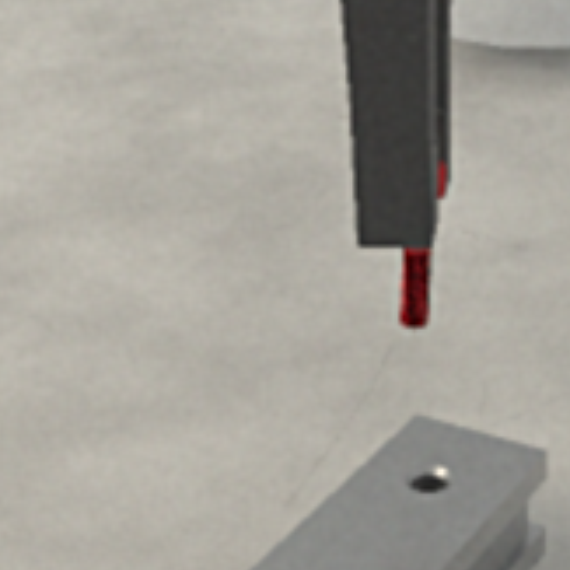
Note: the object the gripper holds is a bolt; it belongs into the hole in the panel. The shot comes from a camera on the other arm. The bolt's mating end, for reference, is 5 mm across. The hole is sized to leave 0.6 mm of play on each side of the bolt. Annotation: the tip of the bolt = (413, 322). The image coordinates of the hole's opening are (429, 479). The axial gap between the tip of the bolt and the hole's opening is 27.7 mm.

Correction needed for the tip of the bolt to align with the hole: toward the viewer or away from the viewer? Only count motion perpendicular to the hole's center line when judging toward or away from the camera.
Toward
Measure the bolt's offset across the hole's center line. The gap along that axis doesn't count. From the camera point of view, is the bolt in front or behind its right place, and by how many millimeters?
Behind, 4.5 mm
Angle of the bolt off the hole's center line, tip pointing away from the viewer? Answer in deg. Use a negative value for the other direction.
0
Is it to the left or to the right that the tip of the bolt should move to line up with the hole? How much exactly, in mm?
1.8 mm right
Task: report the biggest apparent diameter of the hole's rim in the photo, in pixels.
36
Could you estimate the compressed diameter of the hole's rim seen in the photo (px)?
20
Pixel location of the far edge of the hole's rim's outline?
(428, 469)
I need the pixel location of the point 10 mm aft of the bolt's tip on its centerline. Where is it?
(416, 267)
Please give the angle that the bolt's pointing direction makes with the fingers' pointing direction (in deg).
4
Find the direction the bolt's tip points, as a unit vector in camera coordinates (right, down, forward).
[-0.05, 0.91, 0.40]
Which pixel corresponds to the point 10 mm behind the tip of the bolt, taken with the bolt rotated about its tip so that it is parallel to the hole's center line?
(412, 267)
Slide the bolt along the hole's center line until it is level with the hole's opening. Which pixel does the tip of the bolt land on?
(417, 464)
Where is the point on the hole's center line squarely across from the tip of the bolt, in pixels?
(425, 336)
